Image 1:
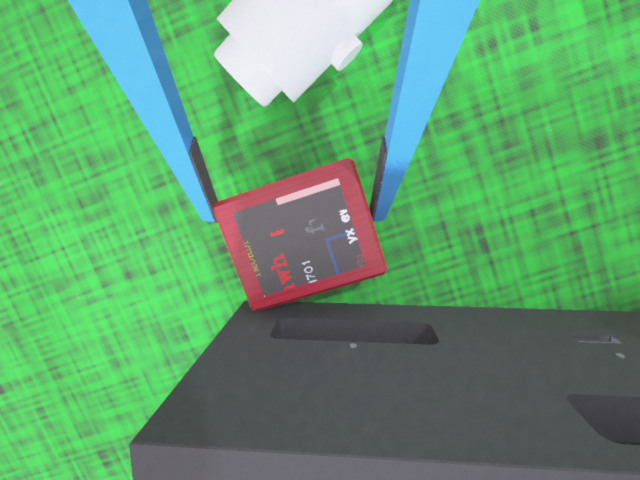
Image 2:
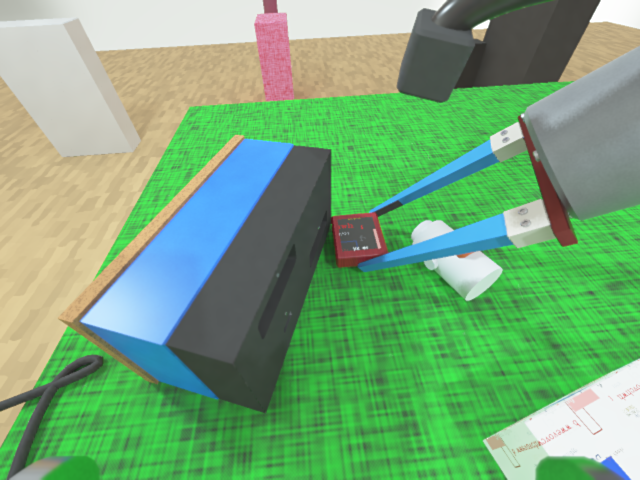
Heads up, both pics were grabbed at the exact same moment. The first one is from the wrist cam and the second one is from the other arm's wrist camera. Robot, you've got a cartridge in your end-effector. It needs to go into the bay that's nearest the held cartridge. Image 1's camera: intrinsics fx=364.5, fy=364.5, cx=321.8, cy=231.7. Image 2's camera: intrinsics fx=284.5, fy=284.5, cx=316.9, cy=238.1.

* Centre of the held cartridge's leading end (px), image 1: (320, 288)
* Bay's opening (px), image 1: (352, 330)
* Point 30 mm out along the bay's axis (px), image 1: (354, 237)
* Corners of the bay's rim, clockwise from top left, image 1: (277, 317), (430, 322), (441, 345), (267, 338)
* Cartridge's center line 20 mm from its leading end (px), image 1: (301, 235)
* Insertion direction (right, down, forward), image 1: [0.00, 0.98, 0.17]
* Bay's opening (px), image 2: (318, 237)
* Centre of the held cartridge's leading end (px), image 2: (333, 240)
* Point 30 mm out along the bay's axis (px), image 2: (357, 244)
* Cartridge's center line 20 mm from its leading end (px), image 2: (357, 238)
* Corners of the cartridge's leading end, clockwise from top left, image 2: (330, 217), (336, 258), (336, 266), (331, 225)
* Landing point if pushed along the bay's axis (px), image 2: (322, 238)
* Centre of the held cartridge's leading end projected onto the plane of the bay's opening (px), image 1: (320, 313)
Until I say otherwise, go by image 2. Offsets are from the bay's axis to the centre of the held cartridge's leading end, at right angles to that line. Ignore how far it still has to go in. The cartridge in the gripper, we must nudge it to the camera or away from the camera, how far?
To the camera, 17 mm.
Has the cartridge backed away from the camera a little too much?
Yes
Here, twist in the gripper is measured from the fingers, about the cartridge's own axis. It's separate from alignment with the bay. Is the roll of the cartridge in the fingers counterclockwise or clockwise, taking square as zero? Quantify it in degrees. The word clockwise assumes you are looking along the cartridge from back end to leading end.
5° clockwise
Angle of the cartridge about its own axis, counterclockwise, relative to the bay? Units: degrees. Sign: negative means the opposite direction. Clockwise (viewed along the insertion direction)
1
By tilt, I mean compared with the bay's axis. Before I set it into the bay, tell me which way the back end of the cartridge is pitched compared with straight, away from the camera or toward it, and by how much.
Away from the camera by 11°
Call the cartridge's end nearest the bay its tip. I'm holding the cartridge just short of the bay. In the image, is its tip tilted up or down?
Down
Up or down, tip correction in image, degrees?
Up 15°
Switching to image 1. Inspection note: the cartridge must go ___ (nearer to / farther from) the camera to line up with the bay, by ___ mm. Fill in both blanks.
Nearer to, 14 mm
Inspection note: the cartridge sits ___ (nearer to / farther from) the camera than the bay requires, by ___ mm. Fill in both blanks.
Farther from, 14 mm
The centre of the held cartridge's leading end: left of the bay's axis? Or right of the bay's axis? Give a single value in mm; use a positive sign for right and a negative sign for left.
-11
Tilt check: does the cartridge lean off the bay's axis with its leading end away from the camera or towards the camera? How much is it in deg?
1° away
